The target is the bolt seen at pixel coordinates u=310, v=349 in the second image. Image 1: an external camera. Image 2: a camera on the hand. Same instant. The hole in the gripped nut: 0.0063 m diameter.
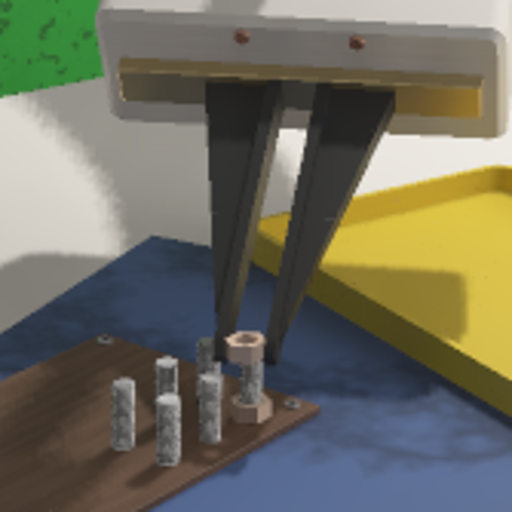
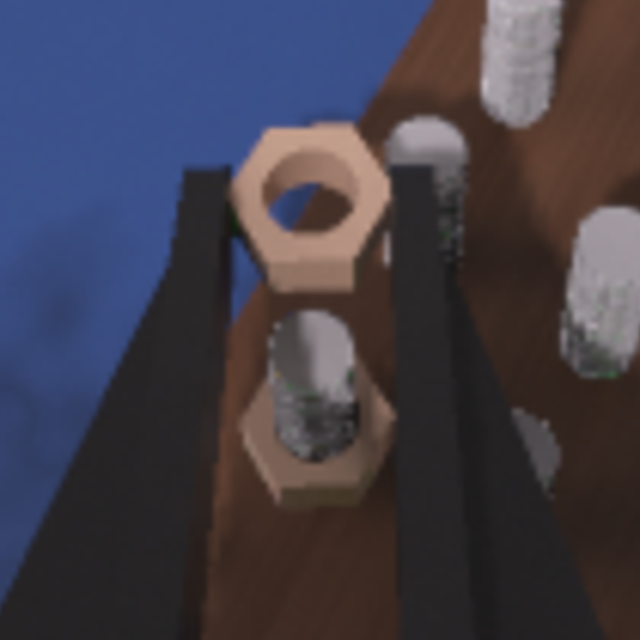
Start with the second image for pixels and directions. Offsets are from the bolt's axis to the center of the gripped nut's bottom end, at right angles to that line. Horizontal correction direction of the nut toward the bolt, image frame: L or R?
L
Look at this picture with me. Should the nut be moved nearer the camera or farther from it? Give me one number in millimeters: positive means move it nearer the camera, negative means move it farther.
+7.5 mm
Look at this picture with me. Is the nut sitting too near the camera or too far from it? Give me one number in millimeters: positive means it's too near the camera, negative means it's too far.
-7.5 mm
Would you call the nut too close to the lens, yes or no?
No
